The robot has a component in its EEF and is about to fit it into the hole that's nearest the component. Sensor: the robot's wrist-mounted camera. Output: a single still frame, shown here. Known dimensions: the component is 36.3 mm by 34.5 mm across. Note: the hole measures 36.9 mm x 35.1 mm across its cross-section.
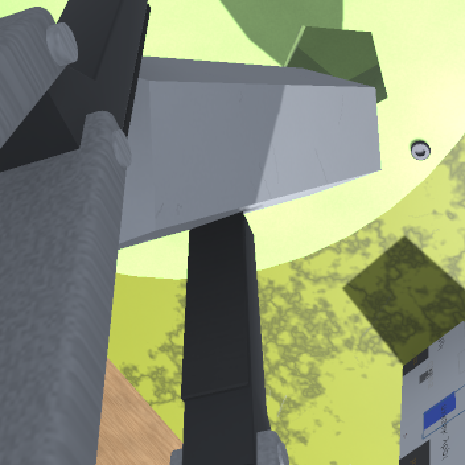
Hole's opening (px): (332, 74)
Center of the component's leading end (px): (325, 130)
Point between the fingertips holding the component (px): (171, 124)
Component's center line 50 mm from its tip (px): (242, 139)
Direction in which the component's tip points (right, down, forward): [0.52, 0.06, 0.85]
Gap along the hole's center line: 39 mm
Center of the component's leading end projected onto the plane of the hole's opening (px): (339, 85)
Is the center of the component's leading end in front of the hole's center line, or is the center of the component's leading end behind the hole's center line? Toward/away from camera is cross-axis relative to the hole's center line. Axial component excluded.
Behind
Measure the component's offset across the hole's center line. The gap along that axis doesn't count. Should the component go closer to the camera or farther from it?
Closer
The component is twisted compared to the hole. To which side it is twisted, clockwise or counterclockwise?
Clockwise
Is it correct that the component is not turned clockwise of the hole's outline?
No
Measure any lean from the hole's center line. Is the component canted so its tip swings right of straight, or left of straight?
Right
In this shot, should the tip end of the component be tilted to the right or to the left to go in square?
It should be tilted to the left.
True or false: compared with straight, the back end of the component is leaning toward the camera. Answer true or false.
true
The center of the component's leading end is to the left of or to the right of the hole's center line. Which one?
Right
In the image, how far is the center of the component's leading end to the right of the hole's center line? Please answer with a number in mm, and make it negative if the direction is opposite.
3
